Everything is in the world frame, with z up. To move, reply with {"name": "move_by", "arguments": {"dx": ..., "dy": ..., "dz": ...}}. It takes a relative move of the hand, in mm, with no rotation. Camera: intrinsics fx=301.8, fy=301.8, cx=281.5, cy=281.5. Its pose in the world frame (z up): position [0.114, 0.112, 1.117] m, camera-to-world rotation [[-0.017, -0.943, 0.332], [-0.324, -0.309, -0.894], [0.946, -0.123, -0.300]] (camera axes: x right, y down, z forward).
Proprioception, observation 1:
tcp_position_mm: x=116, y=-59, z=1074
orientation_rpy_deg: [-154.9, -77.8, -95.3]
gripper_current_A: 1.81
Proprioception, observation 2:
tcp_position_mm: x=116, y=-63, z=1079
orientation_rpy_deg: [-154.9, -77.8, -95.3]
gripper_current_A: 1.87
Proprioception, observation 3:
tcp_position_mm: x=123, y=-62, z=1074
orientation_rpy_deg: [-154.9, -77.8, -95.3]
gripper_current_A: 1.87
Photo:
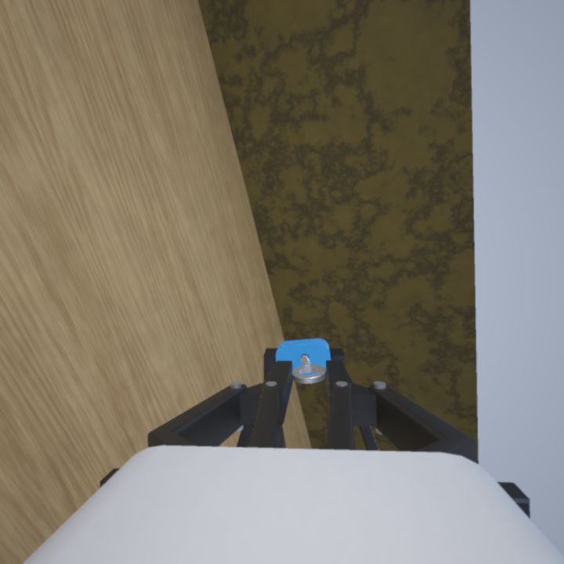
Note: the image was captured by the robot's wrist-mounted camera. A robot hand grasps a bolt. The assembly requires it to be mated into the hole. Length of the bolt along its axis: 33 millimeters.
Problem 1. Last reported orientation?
[-154.9, -77.8, -95.3]
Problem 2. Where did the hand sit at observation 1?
x=116, y=-59, z=1074
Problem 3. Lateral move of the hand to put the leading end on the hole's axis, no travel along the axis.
{"name": "move_by", "arguments": {"dx": -3, "dy": -1, "dz": -1}}
